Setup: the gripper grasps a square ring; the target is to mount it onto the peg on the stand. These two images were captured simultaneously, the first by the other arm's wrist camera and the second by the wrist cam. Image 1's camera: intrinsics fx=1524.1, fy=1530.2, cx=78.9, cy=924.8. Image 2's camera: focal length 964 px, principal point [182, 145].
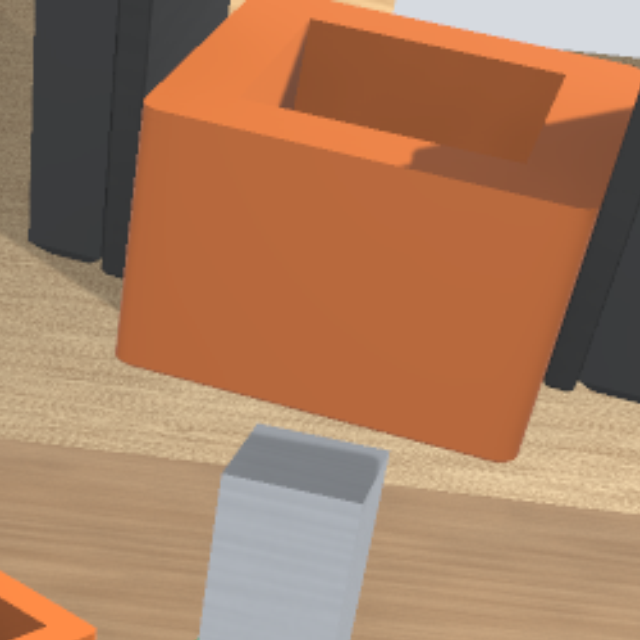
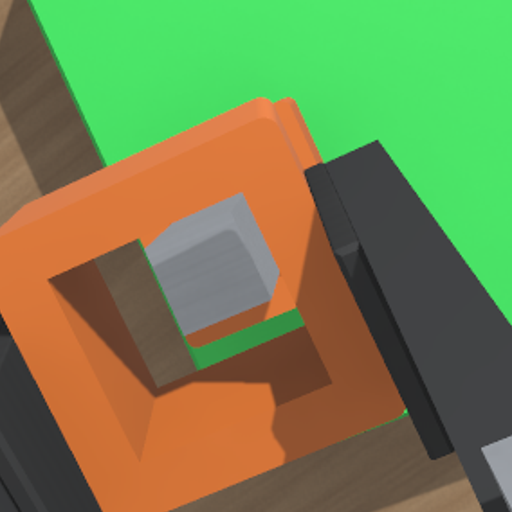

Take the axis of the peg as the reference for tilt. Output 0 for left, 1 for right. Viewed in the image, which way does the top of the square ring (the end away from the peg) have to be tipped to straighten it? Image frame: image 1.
0
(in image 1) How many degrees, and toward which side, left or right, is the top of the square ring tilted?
2 degrees, right
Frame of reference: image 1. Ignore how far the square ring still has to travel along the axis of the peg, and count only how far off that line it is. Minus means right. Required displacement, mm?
1.8 mm
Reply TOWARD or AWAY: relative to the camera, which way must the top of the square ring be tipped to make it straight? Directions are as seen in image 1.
AWAY
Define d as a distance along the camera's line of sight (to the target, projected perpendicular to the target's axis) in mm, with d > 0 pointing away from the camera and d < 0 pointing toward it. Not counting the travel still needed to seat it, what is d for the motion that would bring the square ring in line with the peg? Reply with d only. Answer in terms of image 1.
-1.5
